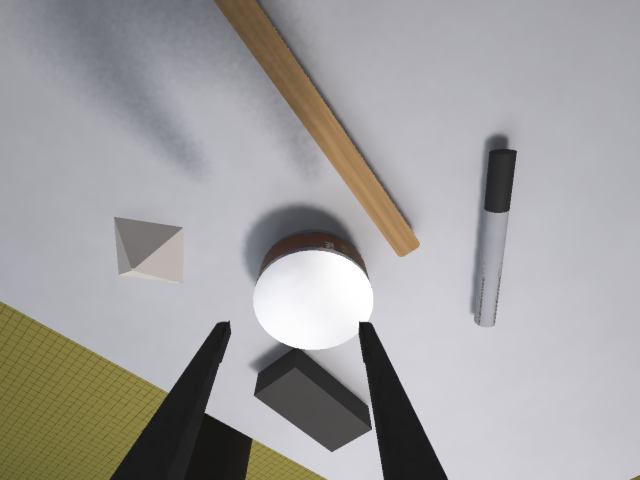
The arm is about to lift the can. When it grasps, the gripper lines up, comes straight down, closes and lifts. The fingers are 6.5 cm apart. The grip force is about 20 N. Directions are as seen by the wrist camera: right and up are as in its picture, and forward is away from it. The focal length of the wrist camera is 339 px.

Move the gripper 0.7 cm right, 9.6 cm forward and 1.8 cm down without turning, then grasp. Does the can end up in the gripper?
No
